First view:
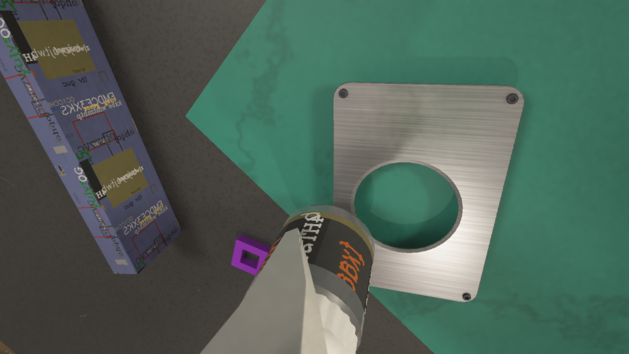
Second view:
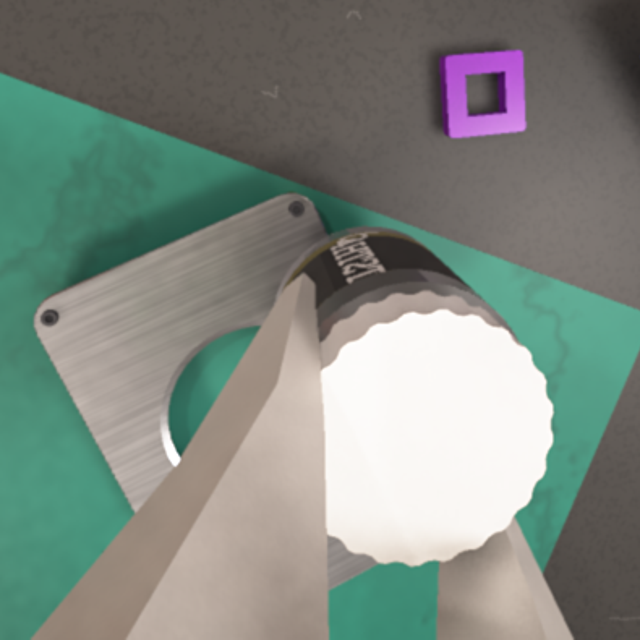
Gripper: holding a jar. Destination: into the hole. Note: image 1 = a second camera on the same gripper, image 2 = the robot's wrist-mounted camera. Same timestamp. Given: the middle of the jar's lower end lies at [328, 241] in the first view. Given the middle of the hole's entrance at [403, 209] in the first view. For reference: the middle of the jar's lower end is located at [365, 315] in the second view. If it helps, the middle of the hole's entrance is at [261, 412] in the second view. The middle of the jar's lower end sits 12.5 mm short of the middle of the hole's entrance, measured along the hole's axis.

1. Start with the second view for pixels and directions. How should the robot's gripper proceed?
Tilt the jar's back end 2.2° farther from the camera, pivoting on its leading end. Move the jar 37.4 mm left and 25.2 mm farther from the camera. Then slide it straight in.
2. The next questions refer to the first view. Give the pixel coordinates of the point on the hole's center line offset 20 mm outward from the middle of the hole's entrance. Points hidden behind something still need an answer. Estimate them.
[402, 229]
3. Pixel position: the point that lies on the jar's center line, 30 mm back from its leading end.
[314, 279]
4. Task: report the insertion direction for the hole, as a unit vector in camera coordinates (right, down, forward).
[0.27, -0.43, 0.86]
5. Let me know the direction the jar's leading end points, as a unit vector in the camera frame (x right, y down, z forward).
[0.25, -0.47, 0.84]
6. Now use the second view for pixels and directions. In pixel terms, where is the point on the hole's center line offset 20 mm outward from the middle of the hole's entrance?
[265, 448]
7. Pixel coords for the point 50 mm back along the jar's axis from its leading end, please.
[404, 391]
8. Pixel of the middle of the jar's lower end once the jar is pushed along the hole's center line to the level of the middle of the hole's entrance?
[356, 300]
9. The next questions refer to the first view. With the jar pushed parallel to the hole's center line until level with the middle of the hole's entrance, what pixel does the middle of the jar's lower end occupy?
[332, 229]
